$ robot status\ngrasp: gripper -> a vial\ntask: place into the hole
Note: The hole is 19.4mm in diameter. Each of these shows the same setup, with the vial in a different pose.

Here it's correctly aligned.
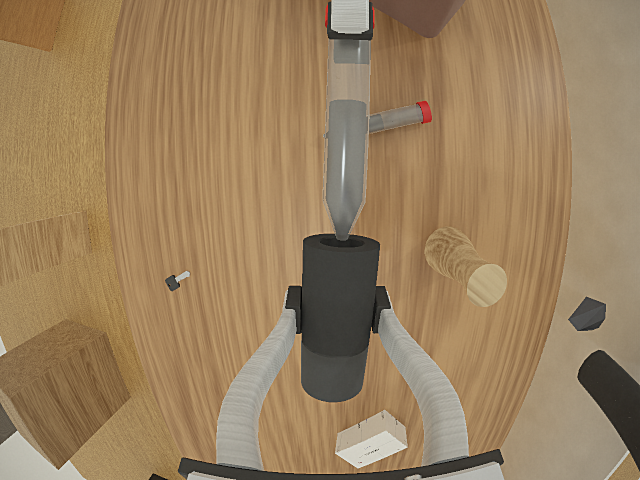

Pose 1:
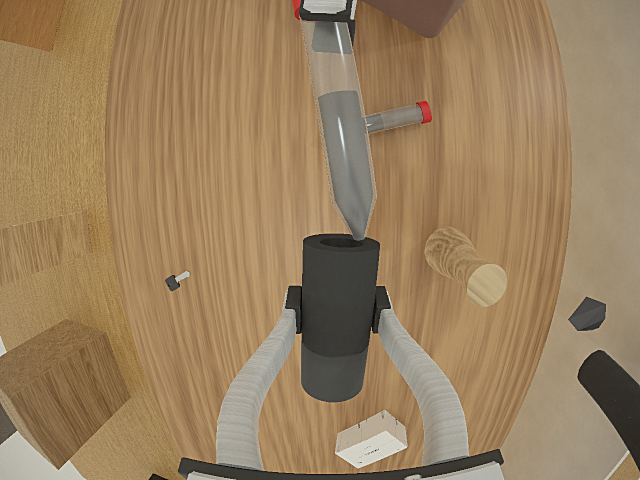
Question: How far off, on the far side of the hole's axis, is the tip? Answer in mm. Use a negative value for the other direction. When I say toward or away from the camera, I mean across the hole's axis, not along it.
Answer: -6.1
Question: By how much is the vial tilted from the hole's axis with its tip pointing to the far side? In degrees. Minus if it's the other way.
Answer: 4
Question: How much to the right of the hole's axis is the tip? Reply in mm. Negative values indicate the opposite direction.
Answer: 7.7
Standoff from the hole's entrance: 3.3 mm

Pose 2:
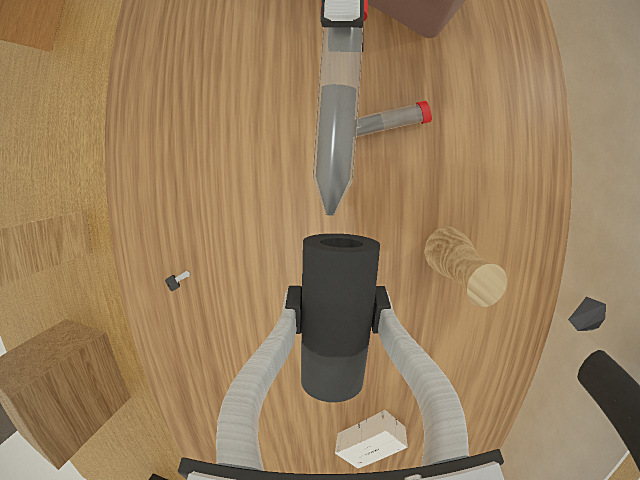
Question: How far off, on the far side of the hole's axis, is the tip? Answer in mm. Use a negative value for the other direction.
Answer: 10.3
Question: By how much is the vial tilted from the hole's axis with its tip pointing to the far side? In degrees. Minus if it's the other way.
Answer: 3
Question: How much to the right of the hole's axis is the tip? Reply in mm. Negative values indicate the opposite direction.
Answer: -6.0
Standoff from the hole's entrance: 10.4 mm

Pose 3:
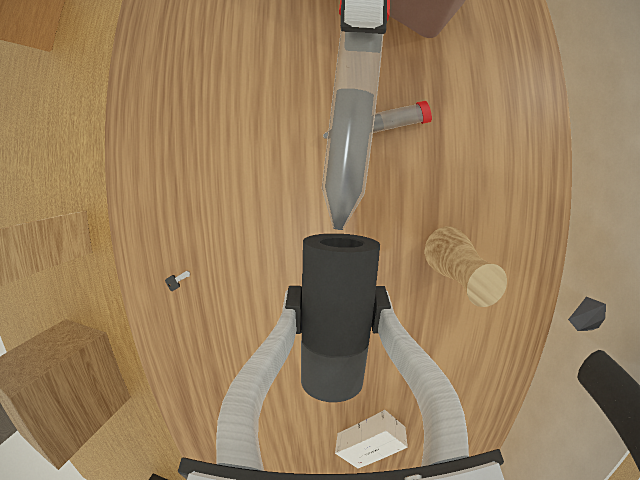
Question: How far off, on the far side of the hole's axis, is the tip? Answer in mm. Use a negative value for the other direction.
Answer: 0.2
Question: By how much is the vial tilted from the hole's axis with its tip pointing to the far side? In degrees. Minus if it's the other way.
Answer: 2
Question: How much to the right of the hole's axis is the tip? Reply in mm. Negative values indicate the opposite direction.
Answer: -1.9
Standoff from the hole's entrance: 5.8 mm

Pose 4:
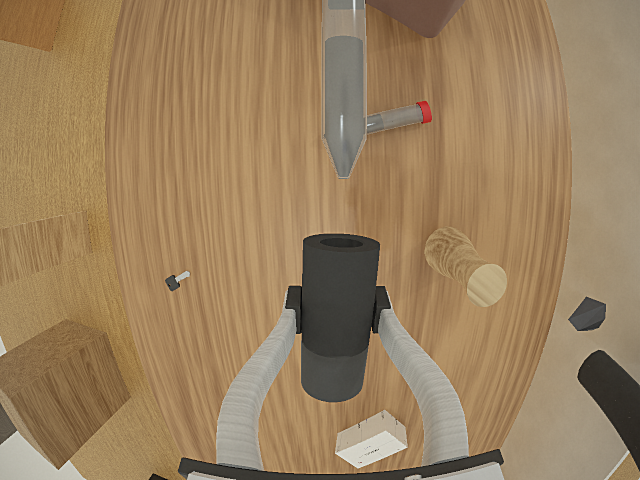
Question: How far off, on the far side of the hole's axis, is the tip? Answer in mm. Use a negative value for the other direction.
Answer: -2.6
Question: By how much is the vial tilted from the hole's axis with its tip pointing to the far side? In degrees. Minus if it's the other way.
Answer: 4
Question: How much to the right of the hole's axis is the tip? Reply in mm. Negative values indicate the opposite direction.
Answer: -0.7
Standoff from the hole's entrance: 28.0 mm

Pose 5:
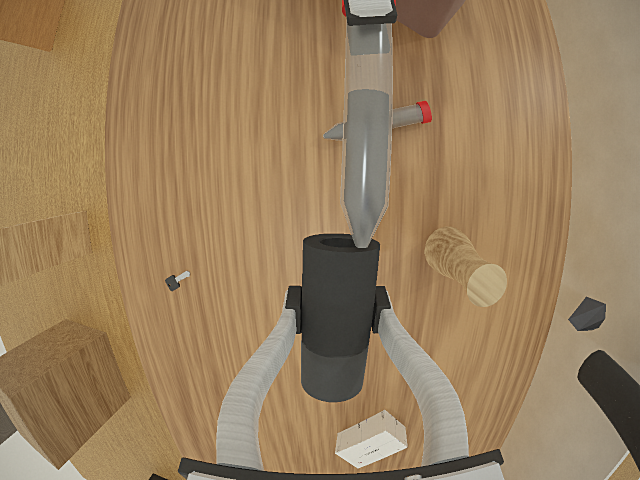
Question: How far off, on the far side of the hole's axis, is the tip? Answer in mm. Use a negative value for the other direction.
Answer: -14.1
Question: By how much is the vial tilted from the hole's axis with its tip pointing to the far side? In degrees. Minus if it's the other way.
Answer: -1
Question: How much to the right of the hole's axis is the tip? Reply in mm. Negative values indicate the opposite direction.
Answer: 8.4
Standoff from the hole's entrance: 1.9 mm

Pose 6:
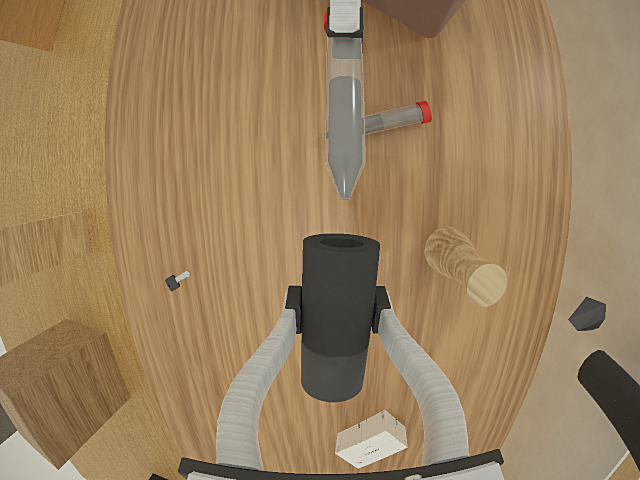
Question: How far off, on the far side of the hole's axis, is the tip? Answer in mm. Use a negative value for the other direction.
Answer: 6.6
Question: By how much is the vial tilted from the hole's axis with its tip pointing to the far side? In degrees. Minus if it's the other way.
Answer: -13
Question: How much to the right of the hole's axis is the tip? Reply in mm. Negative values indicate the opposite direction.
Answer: 0.4
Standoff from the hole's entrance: 18.4 mm

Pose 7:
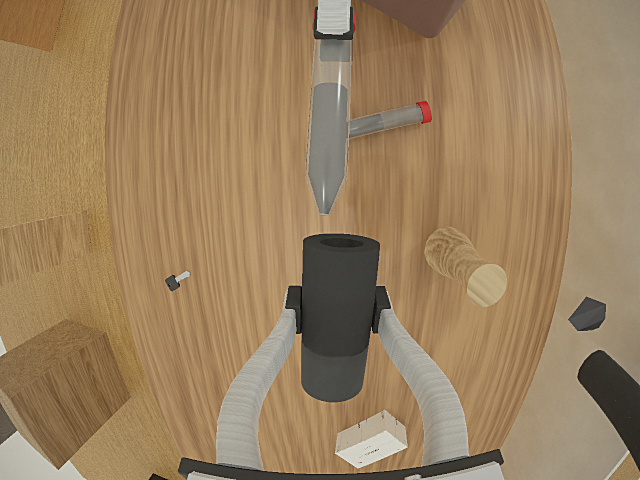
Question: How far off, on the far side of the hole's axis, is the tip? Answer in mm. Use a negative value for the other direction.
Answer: -0.5
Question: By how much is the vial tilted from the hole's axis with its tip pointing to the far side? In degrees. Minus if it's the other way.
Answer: -11
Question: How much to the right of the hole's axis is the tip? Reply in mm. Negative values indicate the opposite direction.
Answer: -8.3
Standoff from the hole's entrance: 11.5 mm
